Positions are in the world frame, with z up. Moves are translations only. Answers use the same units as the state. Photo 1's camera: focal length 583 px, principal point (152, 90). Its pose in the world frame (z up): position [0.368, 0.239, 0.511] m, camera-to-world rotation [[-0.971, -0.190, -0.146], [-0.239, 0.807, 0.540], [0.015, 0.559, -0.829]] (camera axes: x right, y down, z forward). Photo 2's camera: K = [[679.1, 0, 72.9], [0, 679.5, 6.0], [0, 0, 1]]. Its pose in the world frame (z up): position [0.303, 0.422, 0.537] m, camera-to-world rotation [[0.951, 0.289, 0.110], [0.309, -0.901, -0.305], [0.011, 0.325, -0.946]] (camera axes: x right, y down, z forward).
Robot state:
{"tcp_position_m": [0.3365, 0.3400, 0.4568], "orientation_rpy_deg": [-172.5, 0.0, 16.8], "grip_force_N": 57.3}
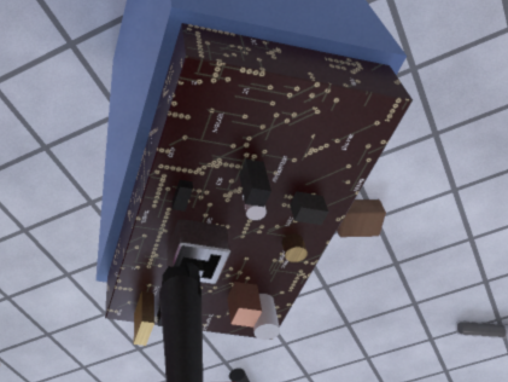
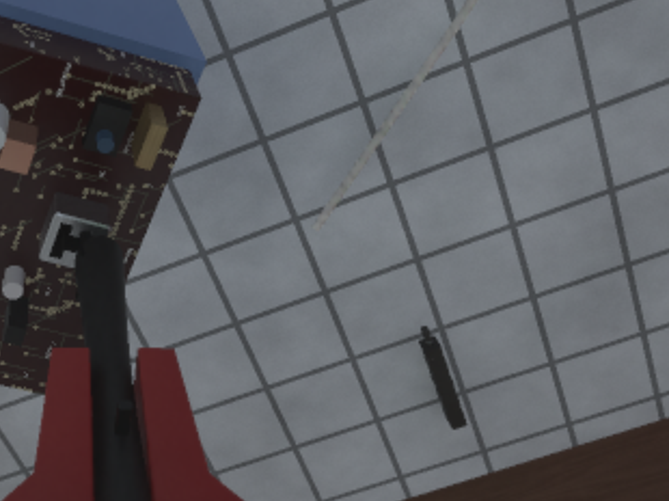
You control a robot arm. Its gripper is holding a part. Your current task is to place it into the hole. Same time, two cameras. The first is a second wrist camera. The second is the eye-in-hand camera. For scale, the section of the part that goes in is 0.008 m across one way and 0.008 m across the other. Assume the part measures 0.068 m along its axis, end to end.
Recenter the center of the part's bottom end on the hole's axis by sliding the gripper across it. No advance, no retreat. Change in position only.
[-0.0039, -0.0022, 0.0000]
